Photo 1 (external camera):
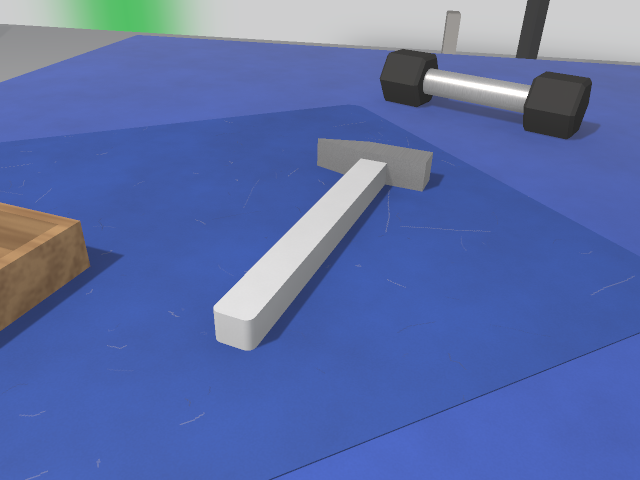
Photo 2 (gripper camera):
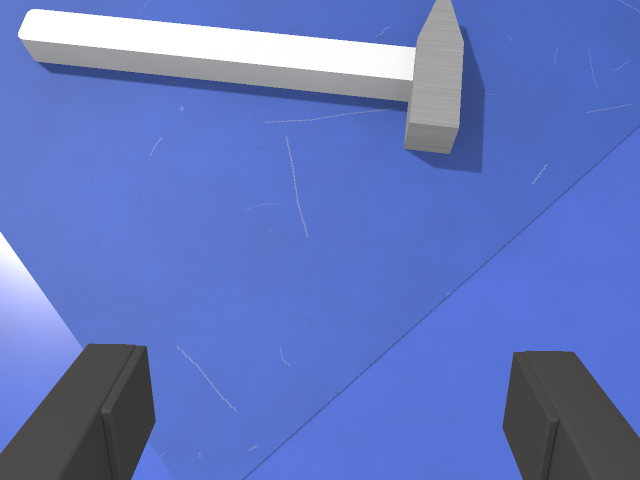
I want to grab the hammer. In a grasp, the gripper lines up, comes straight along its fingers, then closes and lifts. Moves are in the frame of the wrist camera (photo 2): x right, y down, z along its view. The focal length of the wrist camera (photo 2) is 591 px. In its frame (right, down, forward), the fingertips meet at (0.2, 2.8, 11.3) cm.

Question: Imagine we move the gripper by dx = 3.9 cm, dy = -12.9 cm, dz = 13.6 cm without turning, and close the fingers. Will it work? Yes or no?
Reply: No
